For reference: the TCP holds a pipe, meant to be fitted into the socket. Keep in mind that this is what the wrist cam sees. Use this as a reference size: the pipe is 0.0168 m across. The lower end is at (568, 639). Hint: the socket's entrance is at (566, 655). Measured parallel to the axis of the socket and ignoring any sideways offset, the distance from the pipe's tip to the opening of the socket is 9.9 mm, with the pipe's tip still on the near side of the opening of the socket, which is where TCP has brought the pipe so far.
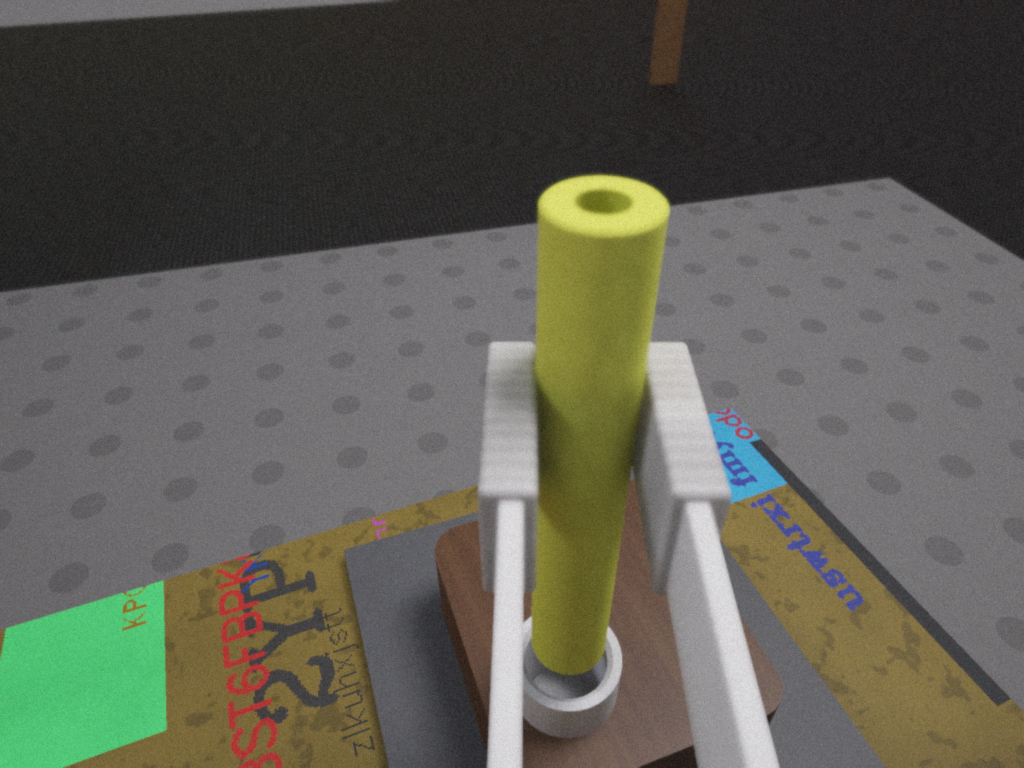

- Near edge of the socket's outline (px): (563, 696)
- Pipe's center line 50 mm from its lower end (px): (580, 492)
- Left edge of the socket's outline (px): (525, 650)
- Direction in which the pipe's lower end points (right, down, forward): [0.01, 0.77, 0.64]
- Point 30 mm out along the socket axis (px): (572, 582)
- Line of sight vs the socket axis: 29 degrees
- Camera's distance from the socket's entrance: 17.8 cm
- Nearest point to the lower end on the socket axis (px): (568, 633)
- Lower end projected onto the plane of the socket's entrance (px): (566, 661)
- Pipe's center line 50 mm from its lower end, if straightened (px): (580, 492)
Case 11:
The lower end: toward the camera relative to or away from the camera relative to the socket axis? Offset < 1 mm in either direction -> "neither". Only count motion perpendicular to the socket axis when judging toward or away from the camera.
Toward
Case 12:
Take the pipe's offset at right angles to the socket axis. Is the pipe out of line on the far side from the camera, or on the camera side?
On the camera side, 1.5 mm.
